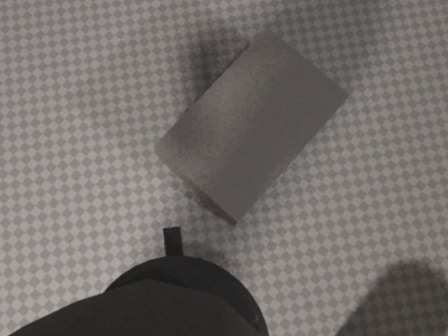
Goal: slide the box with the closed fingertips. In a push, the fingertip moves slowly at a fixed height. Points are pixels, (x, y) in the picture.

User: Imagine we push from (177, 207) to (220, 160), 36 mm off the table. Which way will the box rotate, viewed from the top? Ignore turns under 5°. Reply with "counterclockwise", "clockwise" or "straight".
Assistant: straight
